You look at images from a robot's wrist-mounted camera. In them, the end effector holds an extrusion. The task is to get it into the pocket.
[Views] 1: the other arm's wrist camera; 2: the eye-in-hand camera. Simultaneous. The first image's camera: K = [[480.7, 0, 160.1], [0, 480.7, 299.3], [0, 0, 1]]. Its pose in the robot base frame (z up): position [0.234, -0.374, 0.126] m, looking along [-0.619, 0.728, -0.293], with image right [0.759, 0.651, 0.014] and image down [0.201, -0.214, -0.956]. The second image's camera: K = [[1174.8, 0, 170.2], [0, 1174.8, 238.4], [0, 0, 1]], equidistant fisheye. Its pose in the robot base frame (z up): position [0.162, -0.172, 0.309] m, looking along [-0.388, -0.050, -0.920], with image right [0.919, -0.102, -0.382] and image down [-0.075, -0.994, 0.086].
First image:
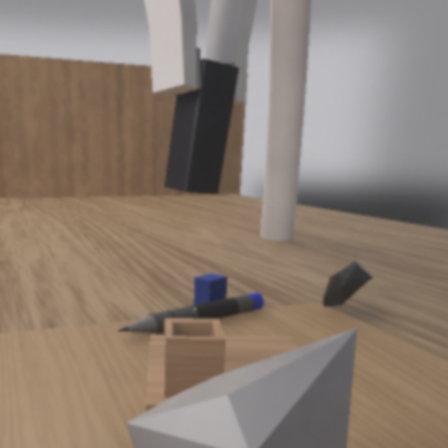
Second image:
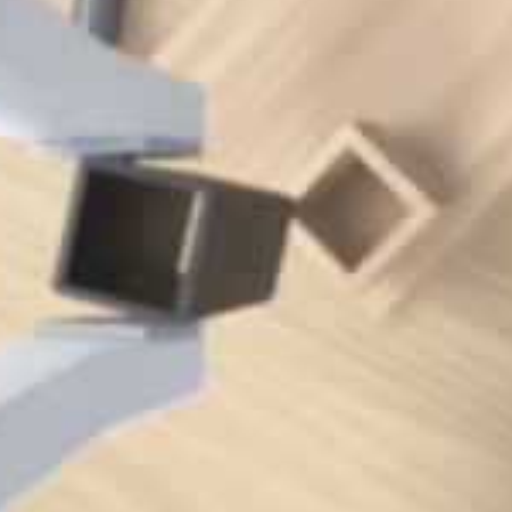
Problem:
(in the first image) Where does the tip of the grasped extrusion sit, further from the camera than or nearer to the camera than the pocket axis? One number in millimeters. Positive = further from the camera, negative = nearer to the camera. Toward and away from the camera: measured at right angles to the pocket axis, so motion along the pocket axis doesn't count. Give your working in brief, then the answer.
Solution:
The first image: tip at x=190, y=191, pocket at x=193, y=328
The second image: tip at x=232, y=237, pocket at x=349, y=209
Let g be the gap along the axis, d the offset away from the first image's camera, and s the offset to the right in the first image
s ≈ -3.9 mm
In the first image it looks 66.6 mm out along the axis: 0.94 g + 0.35 d = 66.6
In the second image it looks -0.5 mm across the axis (down is positive): -0.89 d - 0.46 s = -0.5
Solving: g = 69.9 mm, d = 2.6 mm
Final answer: 2.6
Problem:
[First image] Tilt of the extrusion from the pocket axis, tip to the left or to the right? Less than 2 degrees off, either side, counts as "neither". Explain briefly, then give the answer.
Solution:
Tip at x=190, y=191
50 mm back along its center line: x=207, y=79
If it were straight, that would be at x=194, y=78
The difference has a component of 13.2 px to the right
At about 2.2 px/mm, that's 13.2 / 2.2 = 6.0 mm
Its back end leans asin(6.0 / 50) = 7° that way, so its tip points to the left
Final answer: left
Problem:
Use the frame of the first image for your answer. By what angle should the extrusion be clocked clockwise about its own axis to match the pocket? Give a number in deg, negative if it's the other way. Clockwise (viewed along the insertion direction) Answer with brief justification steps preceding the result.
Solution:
Across its tip, its midline runs from x=173, y=189 to x=207, y=192
Matched to the pocket, that would run from x=170, y=188 to x=211, y=193
So it's rolled about 31° anticlockwise
Final answer: 31
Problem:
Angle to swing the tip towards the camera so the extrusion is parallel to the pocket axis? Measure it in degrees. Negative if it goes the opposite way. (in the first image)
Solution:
0
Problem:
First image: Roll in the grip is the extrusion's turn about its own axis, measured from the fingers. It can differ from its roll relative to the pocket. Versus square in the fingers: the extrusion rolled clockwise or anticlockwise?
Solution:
clockwise
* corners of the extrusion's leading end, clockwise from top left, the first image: x=162, y=186, x=195, y=189, x=219, y=195, x=185, y=192
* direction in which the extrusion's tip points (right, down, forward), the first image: [-0.13, 0.95, 0.30]
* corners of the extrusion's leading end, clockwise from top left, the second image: x=193, y=171, x=297, y=196, x=272, y=304, x=169, y=277
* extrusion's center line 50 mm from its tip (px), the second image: x=145, y=239
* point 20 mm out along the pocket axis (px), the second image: x=327, y=215
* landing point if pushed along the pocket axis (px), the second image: x=330, y=212
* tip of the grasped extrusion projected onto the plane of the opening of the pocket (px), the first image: x=186, y=326
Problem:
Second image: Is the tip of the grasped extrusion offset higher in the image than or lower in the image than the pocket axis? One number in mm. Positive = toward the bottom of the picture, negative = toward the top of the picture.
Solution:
0.8
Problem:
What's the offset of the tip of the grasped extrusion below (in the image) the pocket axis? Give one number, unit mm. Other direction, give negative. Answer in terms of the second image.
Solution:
0.8
